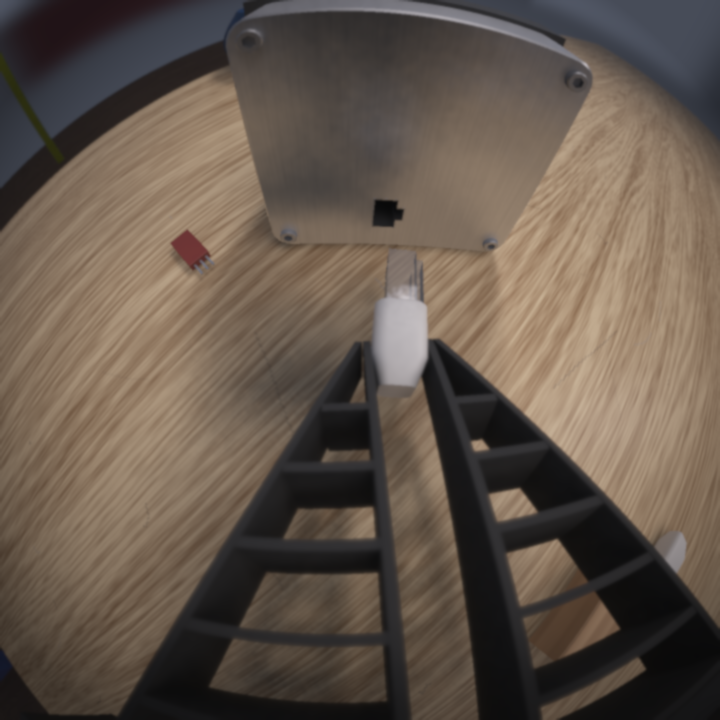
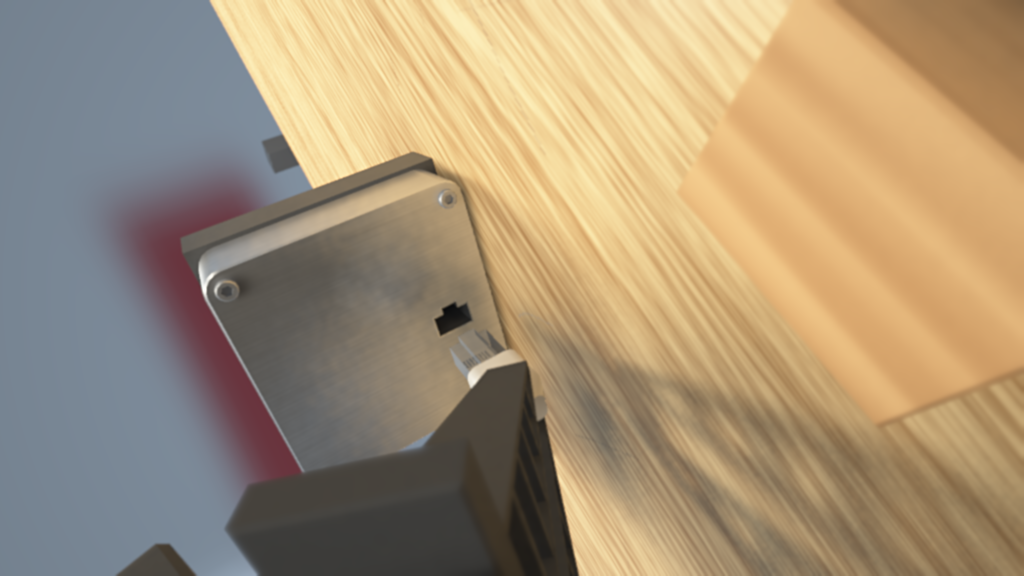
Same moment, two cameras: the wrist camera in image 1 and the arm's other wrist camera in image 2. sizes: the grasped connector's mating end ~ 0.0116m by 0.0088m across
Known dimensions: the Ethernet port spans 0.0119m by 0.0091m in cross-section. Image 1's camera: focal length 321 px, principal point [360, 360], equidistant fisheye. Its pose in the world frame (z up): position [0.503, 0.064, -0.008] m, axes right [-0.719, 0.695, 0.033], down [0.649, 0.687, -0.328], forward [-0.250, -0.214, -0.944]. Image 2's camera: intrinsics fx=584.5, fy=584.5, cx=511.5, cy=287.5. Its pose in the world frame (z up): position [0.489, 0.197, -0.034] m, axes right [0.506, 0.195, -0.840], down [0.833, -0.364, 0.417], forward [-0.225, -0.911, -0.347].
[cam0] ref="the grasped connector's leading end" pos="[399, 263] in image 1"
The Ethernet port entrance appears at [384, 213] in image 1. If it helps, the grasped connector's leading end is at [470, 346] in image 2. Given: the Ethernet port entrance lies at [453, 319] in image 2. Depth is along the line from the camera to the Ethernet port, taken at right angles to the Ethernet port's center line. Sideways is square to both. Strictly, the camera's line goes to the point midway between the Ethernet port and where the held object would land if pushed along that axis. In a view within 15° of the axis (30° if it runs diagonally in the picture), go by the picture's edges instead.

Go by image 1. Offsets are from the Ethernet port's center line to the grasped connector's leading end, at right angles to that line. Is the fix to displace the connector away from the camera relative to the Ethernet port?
Yes

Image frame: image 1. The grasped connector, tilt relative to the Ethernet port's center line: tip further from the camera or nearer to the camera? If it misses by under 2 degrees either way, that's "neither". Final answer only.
Further

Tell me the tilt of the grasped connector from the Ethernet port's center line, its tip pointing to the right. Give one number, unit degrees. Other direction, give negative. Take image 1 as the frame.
4.4

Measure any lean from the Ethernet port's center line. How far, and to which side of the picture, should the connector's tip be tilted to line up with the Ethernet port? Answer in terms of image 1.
4.4° to the left
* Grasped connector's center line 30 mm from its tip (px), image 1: [396, 376]
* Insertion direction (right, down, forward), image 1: [0.00, -0.94, 0.33]
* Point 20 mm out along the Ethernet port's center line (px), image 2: [481, 344]
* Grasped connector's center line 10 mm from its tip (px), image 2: [486, 364]
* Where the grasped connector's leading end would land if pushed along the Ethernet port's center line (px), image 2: [439, 318]
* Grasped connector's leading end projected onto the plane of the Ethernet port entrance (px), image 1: [394, 204]

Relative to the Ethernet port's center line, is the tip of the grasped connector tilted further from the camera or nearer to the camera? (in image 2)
Nearer

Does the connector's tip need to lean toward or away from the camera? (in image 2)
It needs to lean away from the camera.
